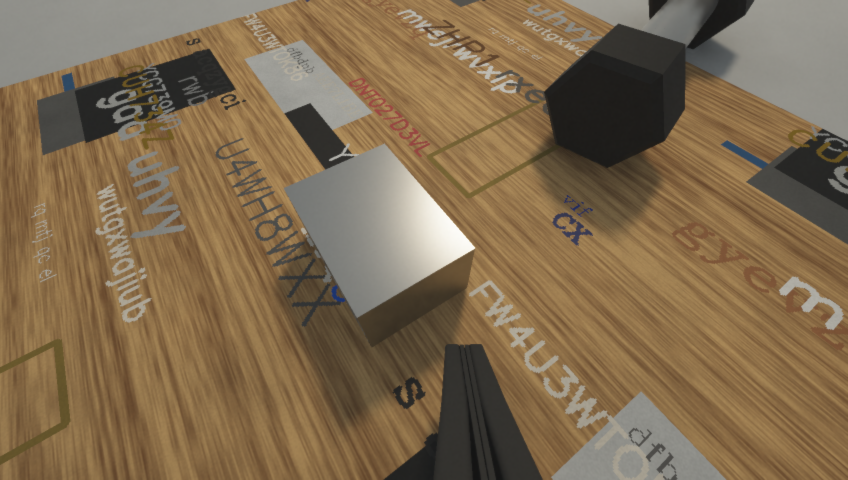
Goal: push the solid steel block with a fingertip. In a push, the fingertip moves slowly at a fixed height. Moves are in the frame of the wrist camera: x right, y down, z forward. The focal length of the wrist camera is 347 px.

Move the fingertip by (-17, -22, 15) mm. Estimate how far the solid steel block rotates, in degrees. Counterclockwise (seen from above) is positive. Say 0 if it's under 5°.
0

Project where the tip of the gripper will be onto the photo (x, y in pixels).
(408, 280)

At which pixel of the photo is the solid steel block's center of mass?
(378, 239)

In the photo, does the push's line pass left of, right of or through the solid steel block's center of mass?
Through it

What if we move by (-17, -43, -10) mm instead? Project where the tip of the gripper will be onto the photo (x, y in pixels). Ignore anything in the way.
(402, 210)
